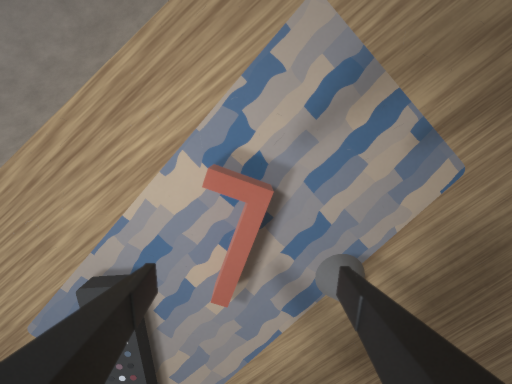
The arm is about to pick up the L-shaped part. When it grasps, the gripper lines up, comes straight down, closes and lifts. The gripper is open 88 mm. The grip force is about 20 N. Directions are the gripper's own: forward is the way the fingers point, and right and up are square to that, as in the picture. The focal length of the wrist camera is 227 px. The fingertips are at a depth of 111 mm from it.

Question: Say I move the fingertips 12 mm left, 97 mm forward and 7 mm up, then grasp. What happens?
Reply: It's held firmly, and lifts cleanly.

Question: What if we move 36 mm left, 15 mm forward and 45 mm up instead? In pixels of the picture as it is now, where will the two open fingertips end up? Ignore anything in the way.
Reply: [90, 179] and [266, 184]

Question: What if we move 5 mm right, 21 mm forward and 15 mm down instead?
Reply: [182, 278] and [330, 281]

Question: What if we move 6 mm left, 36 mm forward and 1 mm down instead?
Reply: [170, 245] and [307, 247]
